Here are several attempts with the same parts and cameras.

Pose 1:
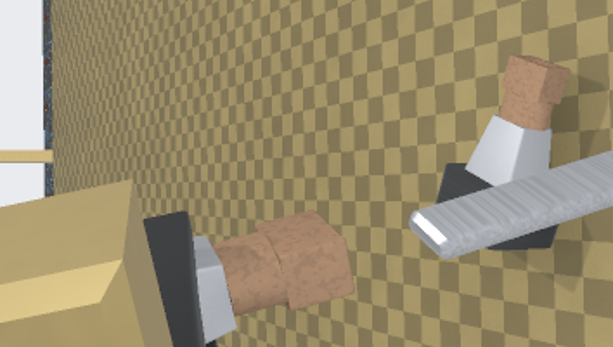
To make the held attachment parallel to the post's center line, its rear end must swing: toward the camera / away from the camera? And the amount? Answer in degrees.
Toward, 7°
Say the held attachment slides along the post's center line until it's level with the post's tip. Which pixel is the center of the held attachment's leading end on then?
(411, 224)

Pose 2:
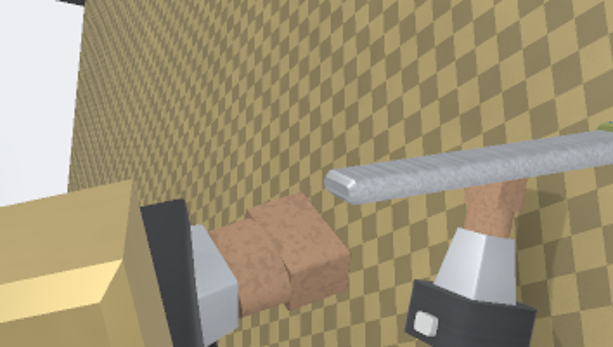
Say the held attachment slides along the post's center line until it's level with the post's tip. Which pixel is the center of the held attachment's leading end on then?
(337, 237)

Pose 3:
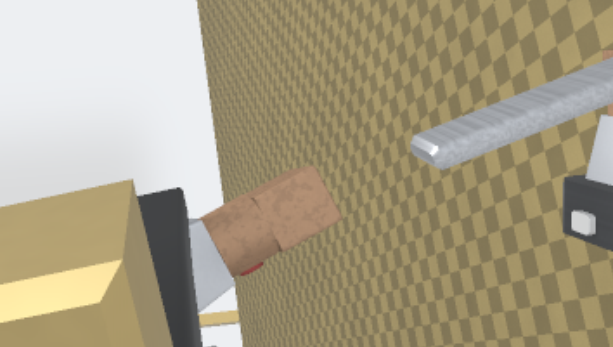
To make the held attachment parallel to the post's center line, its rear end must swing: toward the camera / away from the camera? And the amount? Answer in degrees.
Away, 2°
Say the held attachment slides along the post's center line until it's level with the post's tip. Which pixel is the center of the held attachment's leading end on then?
(423, 150)

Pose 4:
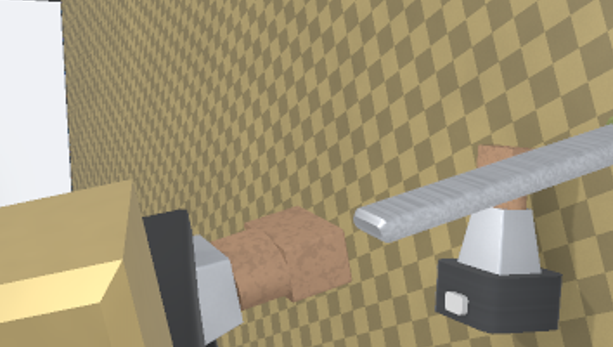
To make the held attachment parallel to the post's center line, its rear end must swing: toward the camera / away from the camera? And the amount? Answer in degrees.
0°
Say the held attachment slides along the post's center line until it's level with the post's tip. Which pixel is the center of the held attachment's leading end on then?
(367, 227)

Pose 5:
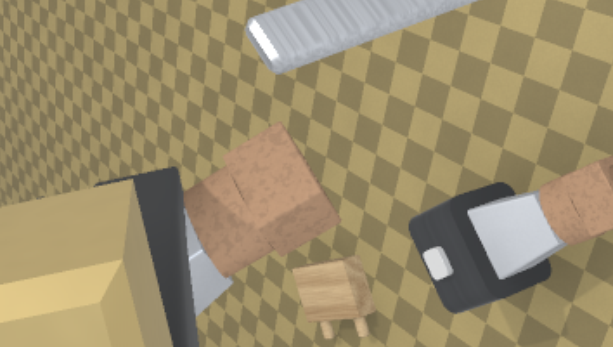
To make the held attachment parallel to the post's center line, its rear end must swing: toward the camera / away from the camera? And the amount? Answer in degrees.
Toward, 26°
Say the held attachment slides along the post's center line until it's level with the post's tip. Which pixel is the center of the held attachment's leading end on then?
(329, 162)

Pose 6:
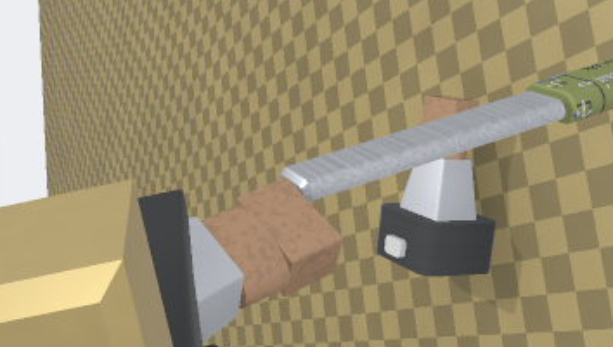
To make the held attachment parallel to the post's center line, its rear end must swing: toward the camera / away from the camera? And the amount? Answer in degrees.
Away, 8°
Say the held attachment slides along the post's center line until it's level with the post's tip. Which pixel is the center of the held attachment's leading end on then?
(317, 221)

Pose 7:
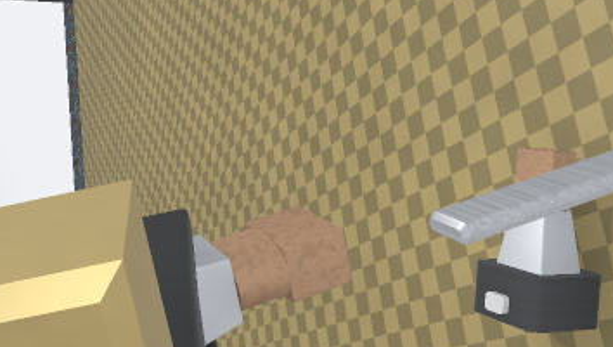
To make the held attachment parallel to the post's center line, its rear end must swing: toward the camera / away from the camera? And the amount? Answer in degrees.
0°
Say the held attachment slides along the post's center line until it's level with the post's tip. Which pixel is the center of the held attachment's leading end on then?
(443, 201)
